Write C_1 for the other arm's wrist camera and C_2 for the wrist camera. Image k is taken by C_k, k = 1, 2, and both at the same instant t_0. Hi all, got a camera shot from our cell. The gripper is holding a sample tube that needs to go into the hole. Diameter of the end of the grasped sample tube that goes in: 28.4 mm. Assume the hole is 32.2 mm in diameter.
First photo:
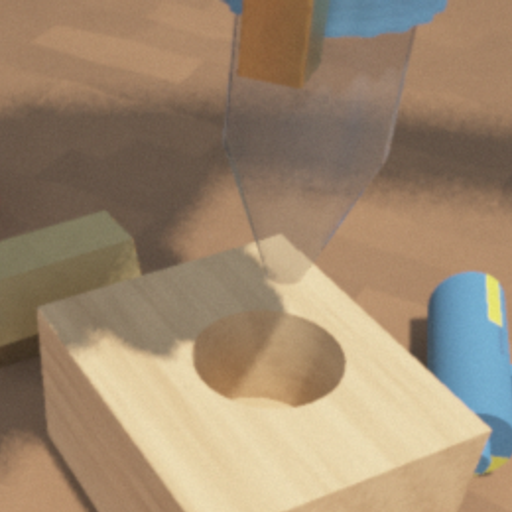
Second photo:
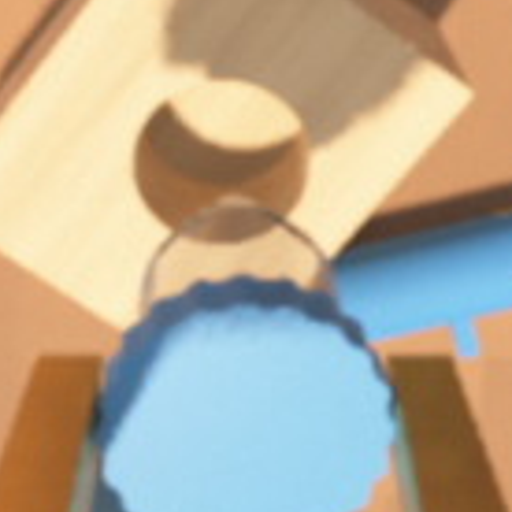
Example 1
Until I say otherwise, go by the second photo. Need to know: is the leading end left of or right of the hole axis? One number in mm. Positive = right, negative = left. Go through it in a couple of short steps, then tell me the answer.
Leading end at (233, 214), hole at (221, 165)
Gap along the axis ≈ 18.5 mm
Pushed straight in, it lands at (232, 166)
Its miss has a component of 11.4 px right
Scale that way ≈ 5.59 px/mm
Offset = 11.4 / 5.59 = 2.0 mm
So: 2.0
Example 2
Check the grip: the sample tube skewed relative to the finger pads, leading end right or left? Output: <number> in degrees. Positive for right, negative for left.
-2
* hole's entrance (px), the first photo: (268, 357)
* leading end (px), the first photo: (284, 274)
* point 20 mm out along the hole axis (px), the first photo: (281, 273)
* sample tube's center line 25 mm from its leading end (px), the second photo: (237, 295)
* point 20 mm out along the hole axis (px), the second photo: (220, 218)
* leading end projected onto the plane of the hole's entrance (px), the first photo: (272, 351)
